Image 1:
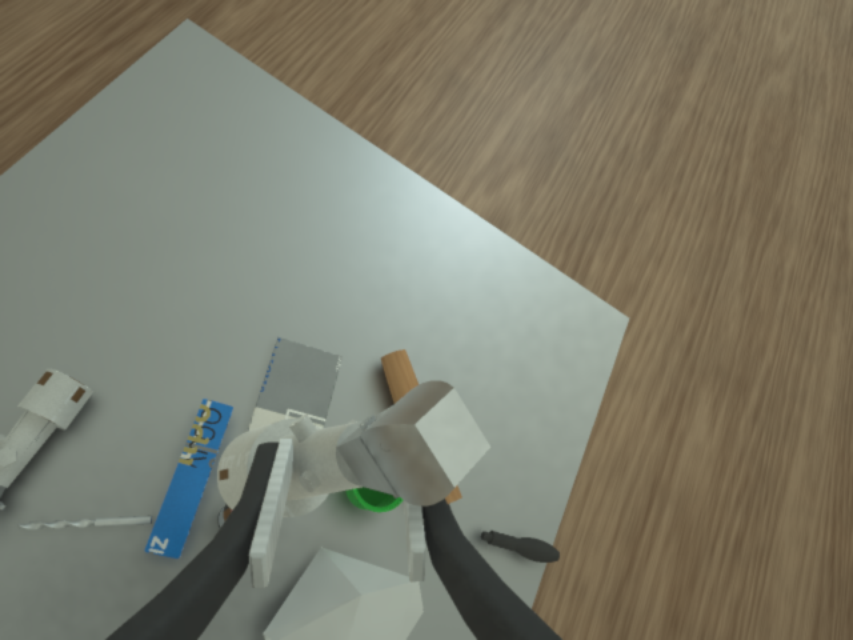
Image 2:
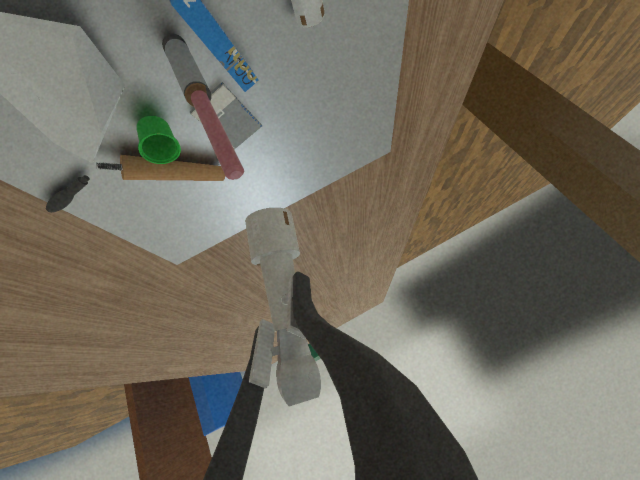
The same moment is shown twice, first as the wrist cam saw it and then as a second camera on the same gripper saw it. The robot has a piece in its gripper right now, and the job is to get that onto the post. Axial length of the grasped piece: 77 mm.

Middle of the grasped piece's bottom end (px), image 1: [260, 473]
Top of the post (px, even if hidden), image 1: [260, 499]
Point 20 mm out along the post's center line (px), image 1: [268, 493]
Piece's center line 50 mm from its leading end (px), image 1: [363, 453]
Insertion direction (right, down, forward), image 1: [-0.35, 0.35, 0.87]
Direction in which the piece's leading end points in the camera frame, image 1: [-0.61, 0.27, 0.75]
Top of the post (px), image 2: [236, 175]
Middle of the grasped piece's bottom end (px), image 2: [268, 217]
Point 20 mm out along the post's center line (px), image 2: [250, 204]
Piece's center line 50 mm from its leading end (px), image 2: [288, 327]
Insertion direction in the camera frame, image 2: [-0.45, -0.79, 0.41]
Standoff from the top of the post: 30 mm
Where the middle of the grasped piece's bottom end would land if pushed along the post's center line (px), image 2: [246, 173]
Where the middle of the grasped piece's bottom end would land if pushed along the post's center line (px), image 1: [250, 484]
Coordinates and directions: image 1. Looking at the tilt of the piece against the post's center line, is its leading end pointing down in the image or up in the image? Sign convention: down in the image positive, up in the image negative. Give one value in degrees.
-1
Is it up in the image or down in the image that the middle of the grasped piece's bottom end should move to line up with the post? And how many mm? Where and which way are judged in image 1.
Down, 4 mm
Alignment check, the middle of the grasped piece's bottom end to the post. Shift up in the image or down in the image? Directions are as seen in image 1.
Down
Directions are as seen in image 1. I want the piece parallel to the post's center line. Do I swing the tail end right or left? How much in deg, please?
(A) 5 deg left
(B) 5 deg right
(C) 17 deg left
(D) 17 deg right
C
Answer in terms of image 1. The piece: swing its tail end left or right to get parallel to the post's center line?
Left
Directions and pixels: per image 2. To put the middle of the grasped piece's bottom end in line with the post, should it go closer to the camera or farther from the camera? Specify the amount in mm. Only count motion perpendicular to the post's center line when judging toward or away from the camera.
Closer, 1 mm
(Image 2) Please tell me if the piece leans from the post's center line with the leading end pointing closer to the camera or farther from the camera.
Closer
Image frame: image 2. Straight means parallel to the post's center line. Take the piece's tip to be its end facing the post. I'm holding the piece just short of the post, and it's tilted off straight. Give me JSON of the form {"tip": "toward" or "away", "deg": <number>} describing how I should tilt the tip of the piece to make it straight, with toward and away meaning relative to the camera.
{"tip": "away", "deg": 8}
